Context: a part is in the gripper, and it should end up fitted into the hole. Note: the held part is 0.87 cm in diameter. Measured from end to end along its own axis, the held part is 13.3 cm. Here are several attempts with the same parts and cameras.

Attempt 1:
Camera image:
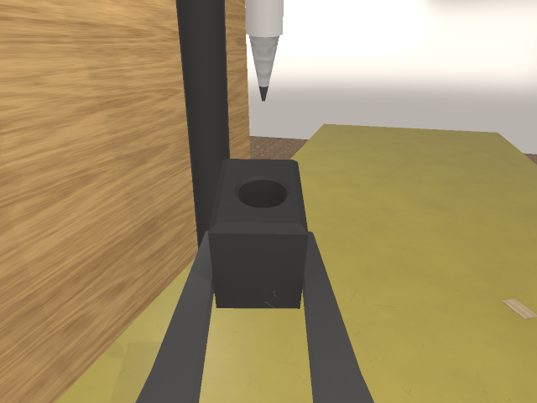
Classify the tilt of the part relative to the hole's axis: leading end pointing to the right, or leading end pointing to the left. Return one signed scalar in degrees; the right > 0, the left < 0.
0
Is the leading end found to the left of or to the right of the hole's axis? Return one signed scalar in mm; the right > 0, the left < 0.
0.0
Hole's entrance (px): (262, 190)

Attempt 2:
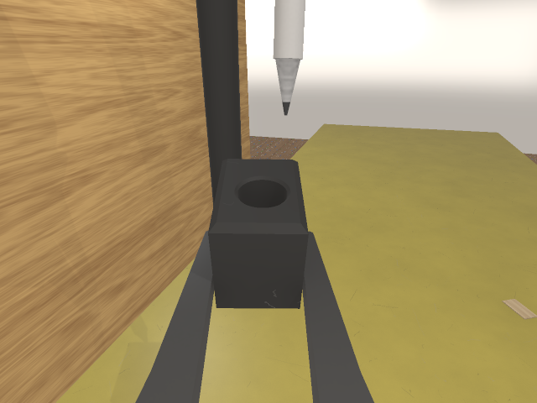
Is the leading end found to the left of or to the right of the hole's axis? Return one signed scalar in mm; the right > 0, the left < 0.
6.4
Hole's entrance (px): (262, 190)

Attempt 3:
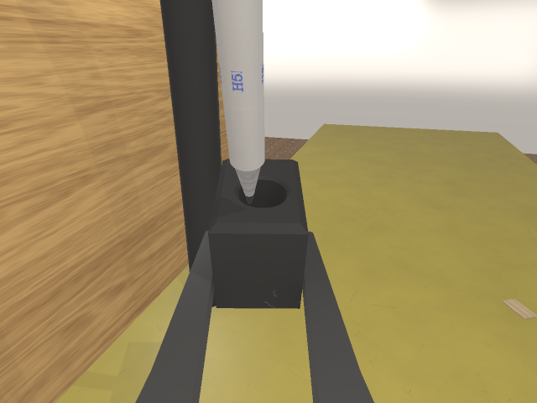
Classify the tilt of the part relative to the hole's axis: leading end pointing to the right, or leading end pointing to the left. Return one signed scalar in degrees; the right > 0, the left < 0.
2
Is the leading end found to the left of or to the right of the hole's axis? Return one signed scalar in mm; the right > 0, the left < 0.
-3.7
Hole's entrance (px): (262, 190)

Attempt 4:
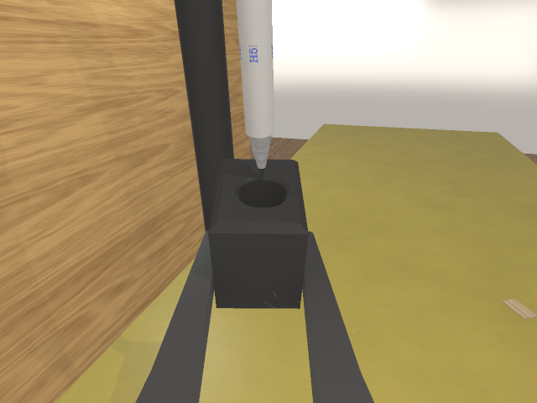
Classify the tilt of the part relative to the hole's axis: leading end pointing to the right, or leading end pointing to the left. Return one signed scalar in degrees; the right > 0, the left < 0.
3
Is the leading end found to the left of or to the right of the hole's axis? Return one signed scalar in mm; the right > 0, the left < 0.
-0.2
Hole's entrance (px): (262, 190)

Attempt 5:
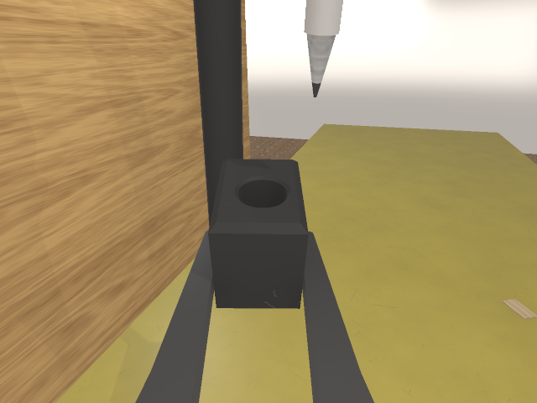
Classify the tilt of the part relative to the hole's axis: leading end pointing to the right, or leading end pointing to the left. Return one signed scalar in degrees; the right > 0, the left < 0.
0
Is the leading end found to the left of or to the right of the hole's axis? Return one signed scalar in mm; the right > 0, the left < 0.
13.7
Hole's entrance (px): (262, 190)

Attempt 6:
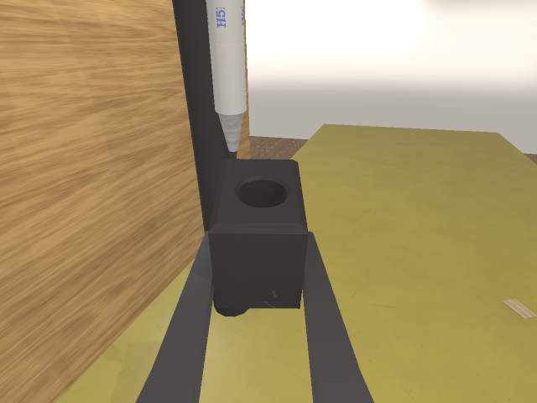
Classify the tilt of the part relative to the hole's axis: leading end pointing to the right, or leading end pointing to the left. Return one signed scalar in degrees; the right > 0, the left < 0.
1
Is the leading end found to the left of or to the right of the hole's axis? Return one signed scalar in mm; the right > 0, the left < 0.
-8.6
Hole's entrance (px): (262, 190)

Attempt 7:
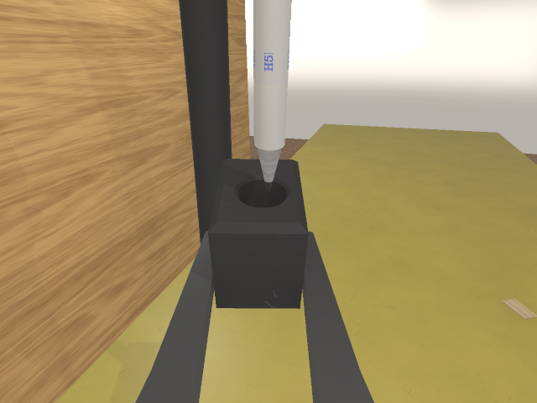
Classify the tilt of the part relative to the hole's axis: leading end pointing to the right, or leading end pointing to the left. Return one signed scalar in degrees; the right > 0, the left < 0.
0
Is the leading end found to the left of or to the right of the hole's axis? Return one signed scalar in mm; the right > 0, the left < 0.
1.8
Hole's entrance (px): (262, 190)

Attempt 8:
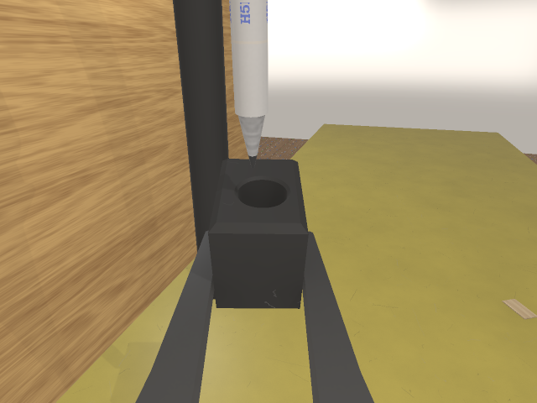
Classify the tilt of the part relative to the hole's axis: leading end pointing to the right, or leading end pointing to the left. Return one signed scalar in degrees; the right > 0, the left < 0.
1
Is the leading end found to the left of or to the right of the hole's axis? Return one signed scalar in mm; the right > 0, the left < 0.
-2.8
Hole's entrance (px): (262, 190)
